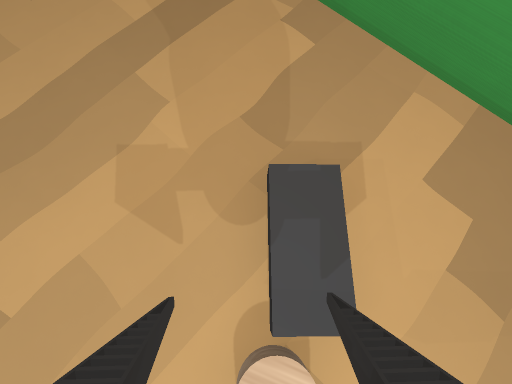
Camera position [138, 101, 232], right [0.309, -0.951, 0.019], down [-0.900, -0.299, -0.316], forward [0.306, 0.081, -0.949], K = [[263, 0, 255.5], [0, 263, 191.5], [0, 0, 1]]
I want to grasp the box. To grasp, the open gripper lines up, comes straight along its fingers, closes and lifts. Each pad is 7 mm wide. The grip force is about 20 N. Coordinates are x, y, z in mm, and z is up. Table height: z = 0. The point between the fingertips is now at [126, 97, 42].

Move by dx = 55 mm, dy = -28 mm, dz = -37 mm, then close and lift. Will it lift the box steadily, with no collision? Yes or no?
Yes

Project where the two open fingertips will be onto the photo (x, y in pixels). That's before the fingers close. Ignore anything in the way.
[243, 242] and [361, 239]

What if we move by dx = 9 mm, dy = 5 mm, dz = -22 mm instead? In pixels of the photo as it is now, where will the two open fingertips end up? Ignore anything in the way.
[181, 284] and [315, 280]

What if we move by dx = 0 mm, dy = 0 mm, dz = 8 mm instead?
[170, 302] and [330, 298]

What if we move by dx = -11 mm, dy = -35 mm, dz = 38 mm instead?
[209, 351] and [408, 345]

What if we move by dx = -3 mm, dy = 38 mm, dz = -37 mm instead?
[141, 285] and [267, 282]

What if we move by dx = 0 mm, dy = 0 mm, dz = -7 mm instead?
[177, 300] and [324, 296]

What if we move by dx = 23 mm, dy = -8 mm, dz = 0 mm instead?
[197, 270] and [344, 267]
